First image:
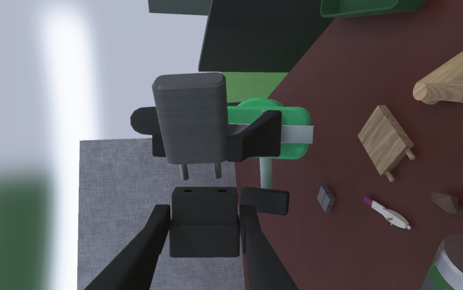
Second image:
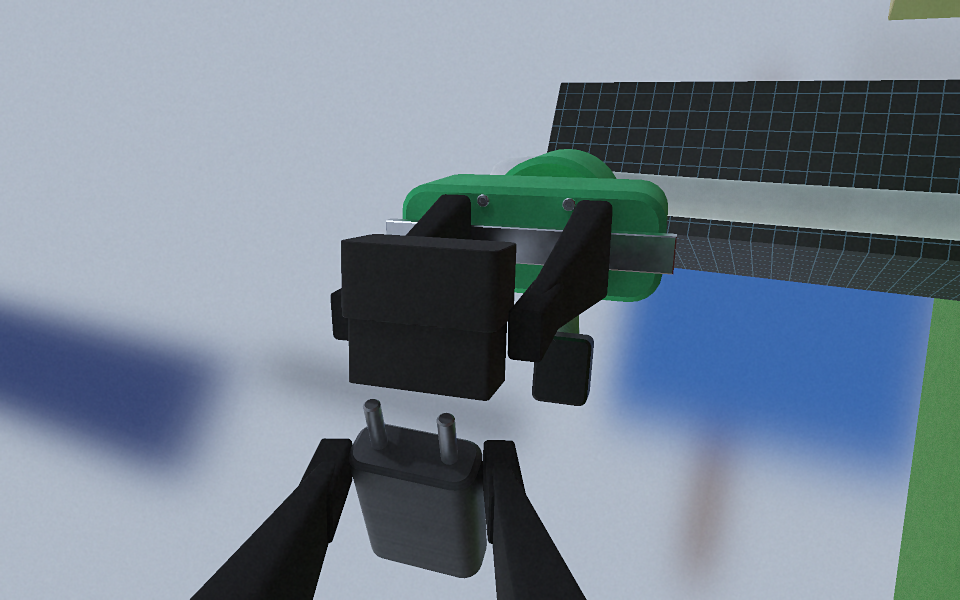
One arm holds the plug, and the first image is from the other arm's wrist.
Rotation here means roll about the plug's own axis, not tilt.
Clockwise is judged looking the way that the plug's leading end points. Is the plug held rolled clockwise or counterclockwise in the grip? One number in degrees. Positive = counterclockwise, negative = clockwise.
17
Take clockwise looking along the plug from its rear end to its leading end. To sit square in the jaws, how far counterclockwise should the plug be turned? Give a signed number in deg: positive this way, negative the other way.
-17
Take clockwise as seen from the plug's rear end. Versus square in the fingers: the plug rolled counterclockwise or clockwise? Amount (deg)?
17° counterclockwise
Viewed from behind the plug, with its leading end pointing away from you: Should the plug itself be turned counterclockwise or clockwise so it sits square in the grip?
Clockwise
